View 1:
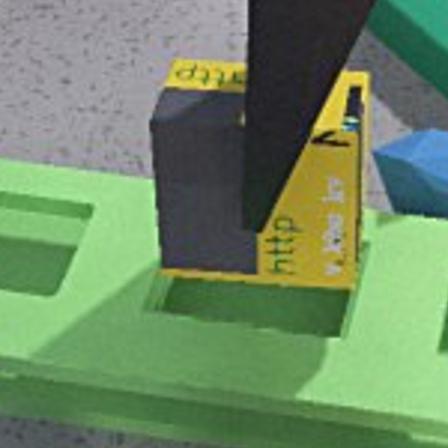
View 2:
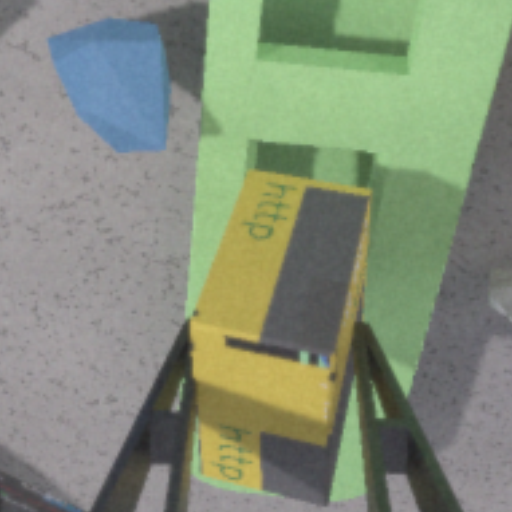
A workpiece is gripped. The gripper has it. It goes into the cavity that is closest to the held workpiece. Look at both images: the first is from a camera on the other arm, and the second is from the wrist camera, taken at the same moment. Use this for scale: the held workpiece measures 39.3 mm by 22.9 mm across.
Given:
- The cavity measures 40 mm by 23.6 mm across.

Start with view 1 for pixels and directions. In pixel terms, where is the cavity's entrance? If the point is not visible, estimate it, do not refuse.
[259, 275]
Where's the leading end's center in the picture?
[266, 250]
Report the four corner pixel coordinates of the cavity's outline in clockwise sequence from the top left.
[184, 222], [361, 247], [338, 332], [152, 305]
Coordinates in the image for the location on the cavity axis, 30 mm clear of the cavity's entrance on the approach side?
[248, 181]
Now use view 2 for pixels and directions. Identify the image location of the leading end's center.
[308, 253]
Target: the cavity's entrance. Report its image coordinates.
[306, 227]
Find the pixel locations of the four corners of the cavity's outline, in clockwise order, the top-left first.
[257, 147], [379, 160], [350, 300], [240, 288]
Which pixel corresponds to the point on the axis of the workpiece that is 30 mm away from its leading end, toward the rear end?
[273, 378]
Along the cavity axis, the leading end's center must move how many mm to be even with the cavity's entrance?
9.2 mm
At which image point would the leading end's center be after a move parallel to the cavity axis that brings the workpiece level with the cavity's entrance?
[307, 219]
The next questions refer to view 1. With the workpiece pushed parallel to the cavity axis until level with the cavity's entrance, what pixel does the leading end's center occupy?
[269, 277]
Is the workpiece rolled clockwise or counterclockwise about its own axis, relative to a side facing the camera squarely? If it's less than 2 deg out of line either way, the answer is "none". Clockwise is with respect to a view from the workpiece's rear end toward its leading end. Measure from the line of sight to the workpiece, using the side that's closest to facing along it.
clockwise
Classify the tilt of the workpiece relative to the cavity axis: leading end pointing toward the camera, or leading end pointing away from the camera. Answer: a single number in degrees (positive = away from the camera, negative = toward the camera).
-11
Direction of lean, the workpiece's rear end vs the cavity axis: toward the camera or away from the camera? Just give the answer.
away
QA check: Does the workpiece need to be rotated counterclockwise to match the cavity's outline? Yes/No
No
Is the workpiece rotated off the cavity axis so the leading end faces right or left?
left
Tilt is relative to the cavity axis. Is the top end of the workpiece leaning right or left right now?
Right
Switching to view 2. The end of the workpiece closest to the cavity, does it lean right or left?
It leans right.
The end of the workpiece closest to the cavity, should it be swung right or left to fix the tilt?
It should be swung left.
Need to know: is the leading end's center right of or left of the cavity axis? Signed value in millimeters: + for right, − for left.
0.4
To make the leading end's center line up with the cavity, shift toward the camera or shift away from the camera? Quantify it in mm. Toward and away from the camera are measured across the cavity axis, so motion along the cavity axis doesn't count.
away, 2.2 mm
